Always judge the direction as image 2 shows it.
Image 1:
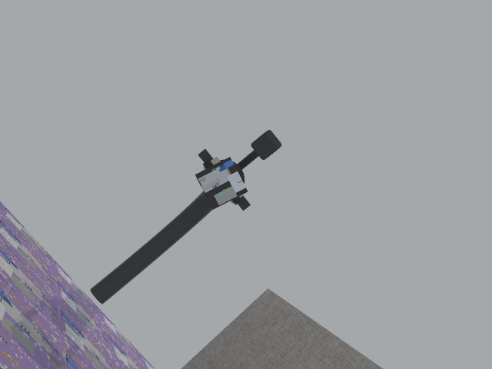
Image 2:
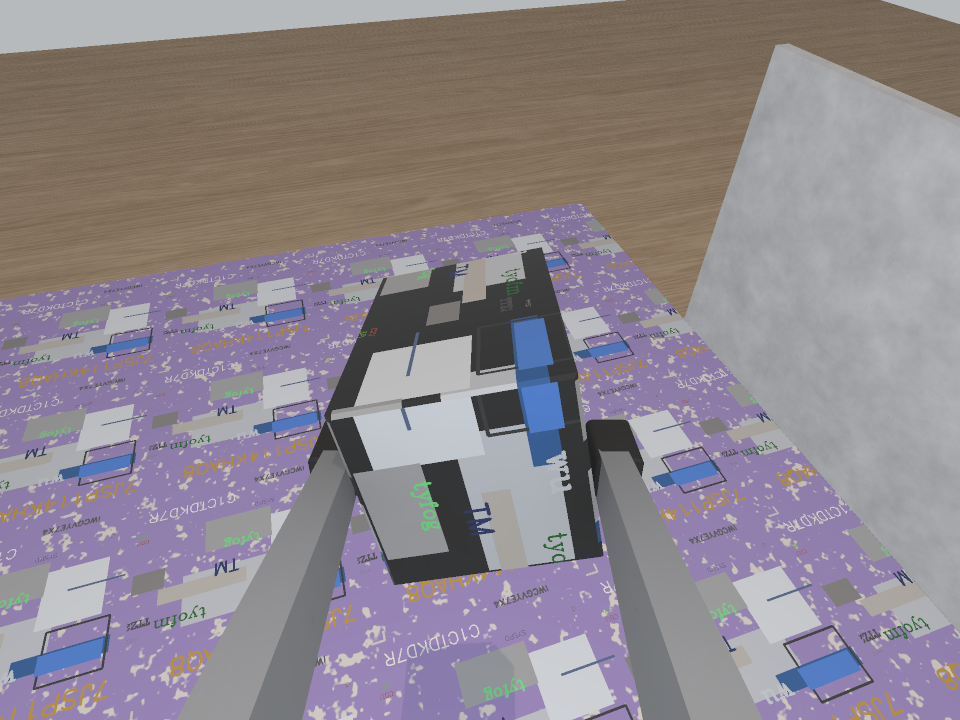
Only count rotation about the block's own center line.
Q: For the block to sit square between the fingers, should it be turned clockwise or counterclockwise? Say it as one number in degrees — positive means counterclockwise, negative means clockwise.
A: -12
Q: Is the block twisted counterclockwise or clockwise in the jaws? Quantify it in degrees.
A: counterclockwise, 12°
